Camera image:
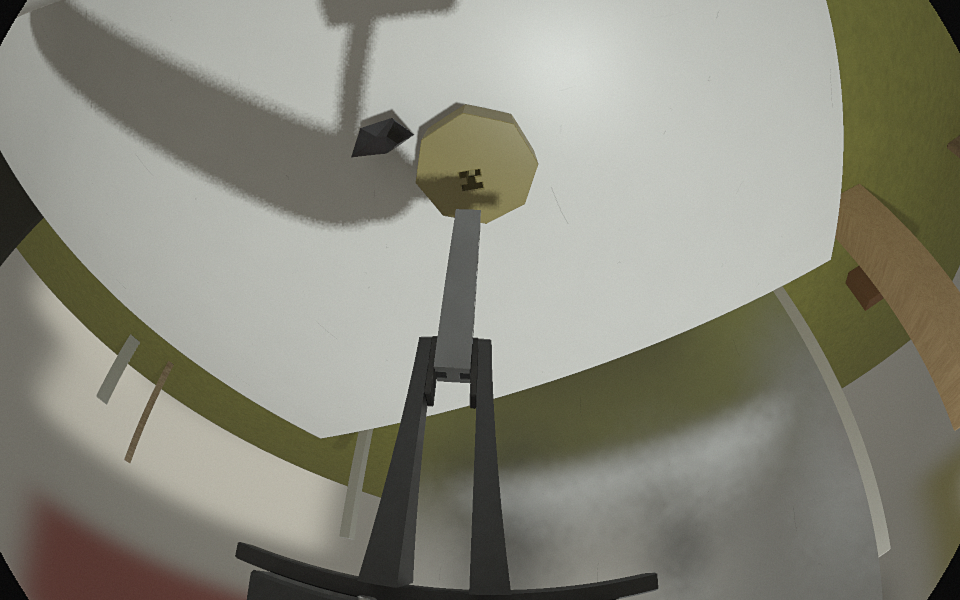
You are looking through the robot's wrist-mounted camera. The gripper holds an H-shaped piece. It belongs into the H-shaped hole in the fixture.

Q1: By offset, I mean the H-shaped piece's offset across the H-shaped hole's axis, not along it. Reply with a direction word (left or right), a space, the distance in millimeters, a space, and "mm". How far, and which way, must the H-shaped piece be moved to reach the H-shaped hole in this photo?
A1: left 0.9 mm

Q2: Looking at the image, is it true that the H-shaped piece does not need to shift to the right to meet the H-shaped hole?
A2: Yes

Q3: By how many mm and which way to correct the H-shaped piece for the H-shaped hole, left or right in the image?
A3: 0.9 mm left

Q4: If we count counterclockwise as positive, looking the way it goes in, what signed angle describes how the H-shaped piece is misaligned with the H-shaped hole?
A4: -11.5°

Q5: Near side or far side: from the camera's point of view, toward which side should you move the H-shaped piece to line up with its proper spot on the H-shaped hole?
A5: Near side

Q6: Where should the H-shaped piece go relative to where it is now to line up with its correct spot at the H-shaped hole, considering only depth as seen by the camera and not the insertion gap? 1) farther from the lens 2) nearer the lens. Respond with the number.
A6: 2

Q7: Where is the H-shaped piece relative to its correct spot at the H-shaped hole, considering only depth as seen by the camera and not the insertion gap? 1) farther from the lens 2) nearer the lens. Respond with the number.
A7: 1

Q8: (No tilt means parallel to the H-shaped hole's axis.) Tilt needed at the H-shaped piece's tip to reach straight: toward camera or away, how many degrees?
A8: Away, 7.6°
